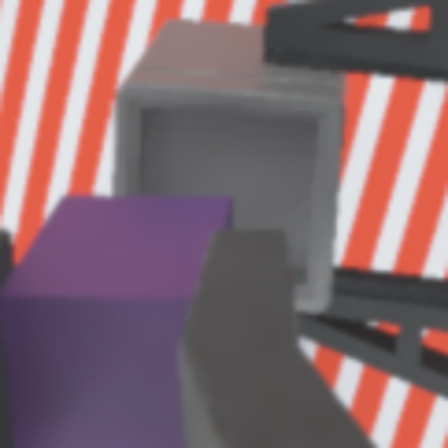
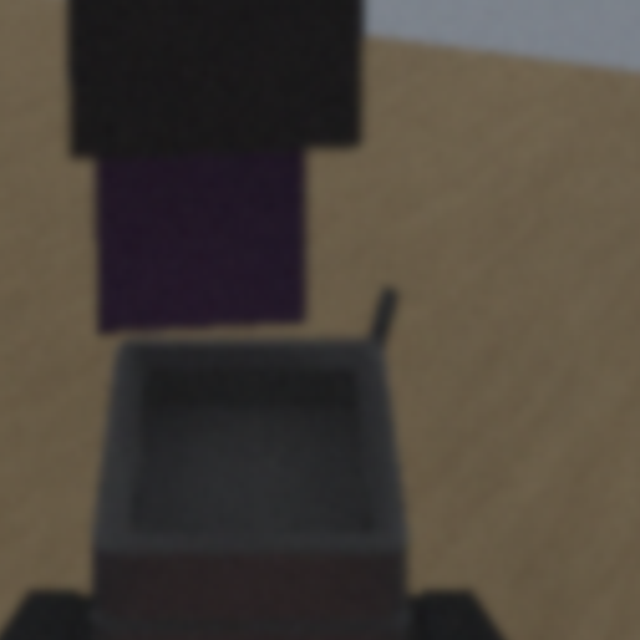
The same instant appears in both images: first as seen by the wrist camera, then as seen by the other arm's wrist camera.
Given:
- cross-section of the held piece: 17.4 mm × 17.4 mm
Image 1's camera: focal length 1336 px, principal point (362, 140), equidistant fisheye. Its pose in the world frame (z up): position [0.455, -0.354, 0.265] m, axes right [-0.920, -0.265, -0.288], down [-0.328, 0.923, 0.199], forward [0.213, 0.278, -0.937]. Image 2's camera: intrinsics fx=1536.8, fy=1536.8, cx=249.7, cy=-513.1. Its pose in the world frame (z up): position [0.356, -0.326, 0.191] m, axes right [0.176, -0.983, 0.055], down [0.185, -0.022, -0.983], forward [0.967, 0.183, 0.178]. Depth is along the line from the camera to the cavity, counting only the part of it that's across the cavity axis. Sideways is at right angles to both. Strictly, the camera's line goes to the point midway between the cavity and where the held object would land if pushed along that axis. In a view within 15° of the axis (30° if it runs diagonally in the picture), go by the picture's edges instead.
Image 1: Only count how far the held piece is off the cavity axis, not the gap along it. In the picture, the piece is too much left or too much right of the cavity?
Too much left
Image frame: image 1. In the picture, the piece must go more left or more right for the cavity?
More right
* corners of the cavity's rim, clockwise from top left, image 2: (145, 355), (355, 355), (371, 519), (128, 519)
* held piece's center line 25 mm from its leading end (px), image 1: (108, 387)
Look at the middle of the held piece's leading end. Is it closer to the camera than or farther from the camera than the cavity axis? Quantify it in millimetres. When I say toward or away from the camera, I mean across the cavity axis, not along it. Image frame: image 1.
farther, 6.2 mm
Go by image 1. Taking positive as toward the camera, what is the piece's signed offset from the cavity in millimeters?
-6.2 mm
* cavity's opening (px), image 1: (223, 201)
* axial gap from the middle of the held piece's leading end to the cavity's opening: 11.2 mm
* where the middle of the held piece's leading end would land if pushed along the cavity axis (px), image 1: (165, 237)
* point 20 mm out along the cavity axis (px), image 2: (250, 212)
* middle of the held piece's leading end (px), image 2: (197, 264)
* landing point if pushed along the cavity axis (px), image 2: (197, 380)
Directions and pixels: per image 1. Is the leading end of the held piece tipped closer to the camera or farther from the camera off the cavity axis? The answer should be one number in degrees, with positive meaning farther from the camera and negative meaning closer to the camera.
0
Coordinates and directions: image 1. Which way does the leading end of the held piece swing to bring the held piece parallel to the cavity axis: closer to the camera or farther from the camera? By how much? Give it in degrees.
0°
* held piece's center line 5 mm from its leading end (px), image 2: (196, 211)
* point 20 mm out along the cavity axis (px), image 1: (203, 271)
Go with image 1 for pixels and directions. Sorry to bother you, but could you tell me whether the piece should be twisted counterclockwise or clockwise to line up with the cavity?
Clockwise
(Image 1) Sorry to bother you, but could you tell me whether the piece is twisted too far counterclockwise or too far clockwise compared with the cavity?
Counterclockwise
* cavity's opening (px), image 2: (250, 431)
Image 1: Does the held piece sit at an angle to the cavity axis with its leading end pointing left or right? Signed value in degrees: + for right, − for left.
0
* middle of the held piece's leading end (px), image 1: (150, 275)
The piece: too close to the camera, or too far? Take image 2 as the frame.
Too far
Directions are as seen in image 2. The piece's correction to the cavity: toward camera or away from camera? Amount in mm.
Toward camera, 6.3 mm.
